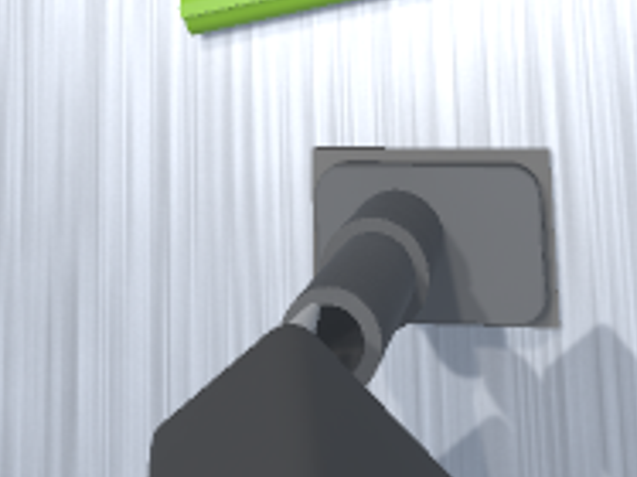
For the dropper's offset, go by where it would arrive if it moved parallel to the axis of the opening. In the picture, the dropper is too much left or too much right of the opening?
Too much left

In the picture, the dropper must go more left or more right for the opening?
More right

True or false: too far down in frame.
False

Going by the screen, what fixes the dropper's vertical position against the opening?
Bring it lower
